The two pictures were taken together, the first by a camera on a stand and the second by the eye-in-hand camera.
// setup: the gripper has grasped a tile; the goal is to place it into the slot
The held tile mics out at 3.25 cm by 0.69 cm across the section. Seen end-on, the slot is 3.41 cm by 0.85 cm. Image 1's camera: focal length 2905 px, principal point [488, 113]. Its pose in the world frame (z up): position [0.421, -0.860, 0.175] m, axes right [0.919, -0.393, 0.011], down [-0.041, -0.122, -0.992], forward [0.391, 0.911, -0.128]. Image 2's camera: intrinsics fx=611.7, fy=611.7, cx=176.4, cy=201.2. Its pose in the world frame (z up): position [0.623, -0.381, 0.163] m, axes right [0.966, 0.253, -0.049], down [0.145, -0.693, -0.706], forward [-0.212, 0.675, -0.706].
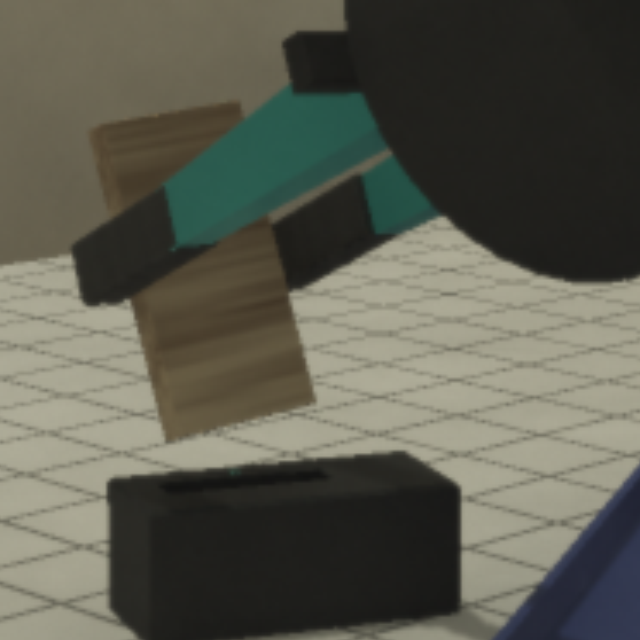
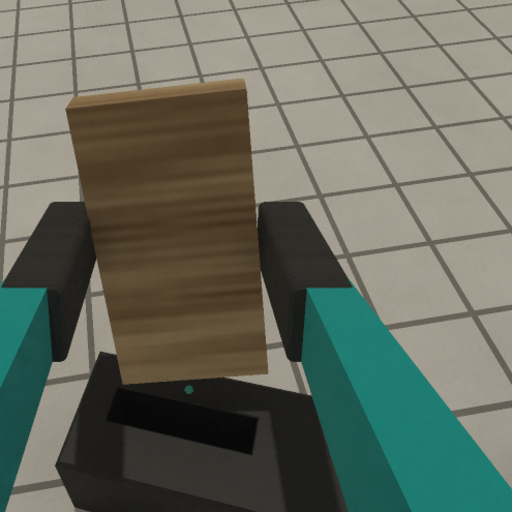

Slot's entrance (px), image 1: [245, 480]
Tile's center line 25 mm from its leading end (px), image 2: [182, 276]
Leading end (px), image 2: [195, 369]
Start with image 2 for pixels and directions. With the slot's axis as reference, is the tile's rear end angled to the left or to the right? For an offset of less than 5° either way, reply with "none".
none
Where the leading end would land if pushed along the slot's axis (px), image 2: [196, 391]
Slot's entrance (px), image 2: [181, 418]
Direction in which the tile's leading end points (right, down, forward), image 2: [0.12, 0.90, 0.43]
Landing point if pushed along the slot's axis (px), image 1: [242, 471]
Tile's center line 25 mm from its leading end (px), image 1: [211, 302]
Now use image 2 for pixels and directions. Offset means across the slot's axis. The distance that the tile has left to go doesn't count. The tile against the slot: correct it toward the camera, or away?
toward the camera
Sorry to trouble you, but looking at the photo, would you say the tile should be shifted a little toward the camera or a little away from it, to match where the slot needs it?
toward
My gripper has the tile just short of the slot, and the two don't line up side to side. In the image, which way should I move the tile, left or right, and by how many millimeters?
Left, 4.0 mm
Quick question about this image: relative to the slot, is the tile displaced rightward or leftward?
It's displaced rightward.
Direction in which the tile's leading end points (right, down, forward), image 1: [0.26, 0.96, -0.09]
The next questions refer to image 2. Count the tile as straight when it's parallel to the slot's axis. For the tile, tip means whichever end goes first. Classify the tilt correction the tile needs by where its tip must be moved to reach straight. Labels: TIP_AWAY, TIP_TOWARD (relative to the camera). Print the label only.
TIP_AWAY
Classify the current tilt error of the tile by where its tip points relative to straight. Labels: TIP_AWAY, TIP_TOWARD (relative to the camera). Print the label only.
TIP_TOWARD
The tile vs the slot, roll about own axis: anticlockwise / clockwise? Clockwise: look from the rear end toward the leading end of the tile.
Anticlockwise
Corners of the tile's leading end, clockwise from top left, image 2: [126, 364], [265, 354], [268, 374], [122, 385]
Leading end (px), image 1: [242, 422]
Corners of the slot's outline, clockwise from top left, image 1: [157, 483], [318, 468], [333, 478], [170, 493]
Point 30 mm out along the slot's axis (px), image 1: [245, 333]
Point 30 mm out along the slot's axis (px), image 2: [174, 349]
